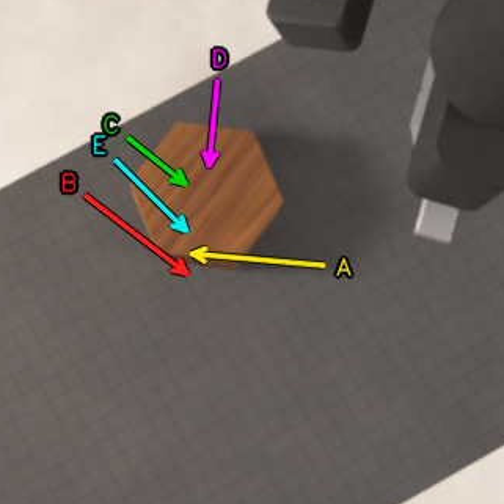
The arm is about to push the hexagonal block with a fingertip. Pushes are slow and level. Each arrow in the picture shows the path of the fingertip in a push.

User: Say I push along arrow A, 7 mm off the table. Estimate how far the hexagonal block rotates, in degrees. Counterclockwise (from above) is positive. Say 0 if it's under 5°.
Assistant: -36
